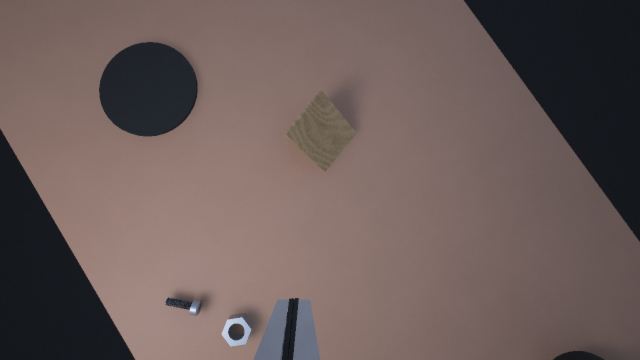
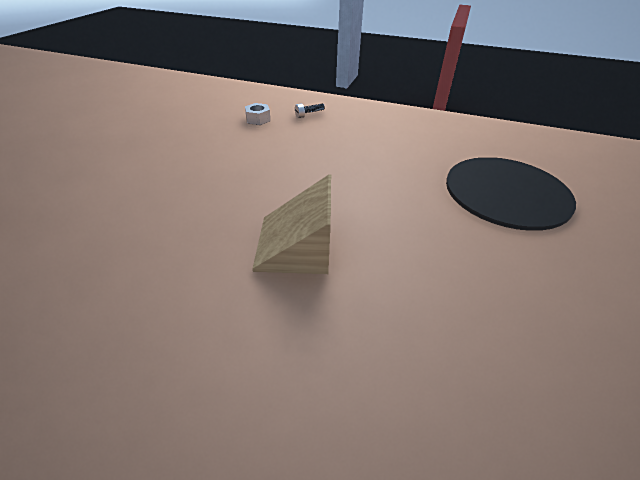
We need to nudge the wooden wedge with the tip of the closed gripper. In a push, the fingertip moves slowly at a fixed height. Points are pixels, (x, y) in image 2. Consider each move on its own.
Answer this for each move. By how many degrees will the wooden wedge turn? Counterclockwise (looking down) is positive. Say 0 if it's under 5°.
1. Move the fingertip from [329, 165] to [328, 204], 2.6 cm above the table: -18
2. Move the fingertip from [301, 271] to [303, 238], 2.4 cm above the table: 0
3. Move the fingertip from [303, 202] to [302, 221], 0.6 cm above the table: 0
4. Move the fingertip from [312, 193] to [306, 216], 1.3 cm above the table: 0
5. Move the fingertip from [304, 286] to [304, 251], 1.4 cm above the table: 0
